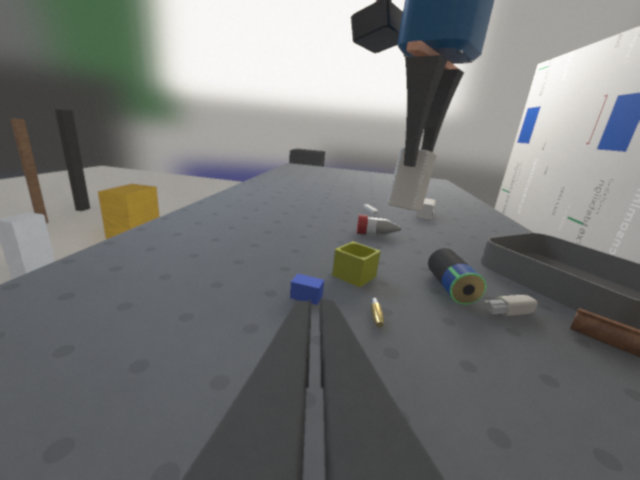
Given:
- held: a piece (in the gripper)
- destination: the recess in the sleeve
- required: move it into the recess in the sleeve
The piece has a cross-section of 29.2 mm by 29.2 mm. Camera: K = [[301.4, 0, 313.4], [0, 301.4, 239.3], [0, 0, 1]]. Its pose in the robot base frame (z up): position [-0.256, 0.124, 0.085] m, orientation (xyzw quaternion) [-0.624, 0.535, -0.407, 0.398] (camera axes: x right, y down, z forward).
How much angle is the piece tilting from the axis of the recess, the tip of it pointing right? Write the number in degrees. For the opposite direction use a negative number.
-4

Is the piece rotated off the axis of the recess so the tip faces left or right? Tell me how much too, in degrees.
4 degrees left

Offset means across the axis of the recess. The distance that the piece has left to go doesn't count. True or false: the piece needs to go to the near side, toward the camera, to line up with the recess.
True

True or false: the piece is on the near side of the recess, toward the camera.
False

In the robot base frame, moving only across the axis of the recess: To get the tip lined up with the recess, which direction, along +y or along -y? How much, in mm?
40 mm +y

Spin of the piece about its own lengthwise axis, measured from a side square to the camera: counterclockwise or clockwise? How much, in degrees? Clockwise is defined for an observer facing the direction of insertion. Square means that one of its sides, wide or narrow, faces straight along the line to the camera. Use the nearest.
21 degrees clockwise

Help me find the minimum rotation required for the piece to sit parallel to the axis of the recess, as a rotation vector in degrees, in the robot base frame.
[-6, -8, 0]

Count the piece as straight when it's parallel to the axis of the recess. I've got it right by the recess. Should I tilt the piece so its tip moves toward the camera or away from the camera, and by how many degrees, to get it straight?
Tip away from the camera, 9°

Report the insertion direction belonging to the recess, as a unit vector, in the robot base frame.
[0.00, 0.00, -1.00]

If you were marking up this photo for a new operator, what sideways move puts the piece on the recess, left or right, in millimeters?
Left, 38 mm

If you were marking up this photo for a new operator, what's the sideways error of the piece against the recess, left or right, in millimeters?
Right, 38 mm

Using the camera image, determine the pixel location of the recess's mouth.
[358, 250]

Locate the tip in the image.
[403, 207]

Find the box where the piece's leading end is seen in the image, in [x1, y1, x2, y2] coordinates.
[385, 204, 421, 211]

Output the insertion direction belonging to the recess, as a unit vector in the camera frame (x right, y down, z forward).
[-0.08, 0.93, 0.35]

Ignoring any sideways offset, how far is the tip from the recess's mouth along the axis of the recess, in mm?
47 mm

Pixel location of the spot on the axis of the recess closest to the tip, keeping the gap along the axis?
[364, 205]

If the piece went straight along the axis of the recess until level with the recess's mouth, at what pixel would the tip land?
[395, 250]

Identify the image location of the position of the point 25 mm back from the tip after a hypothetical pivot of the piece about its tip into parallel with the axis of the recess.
[408, 182]
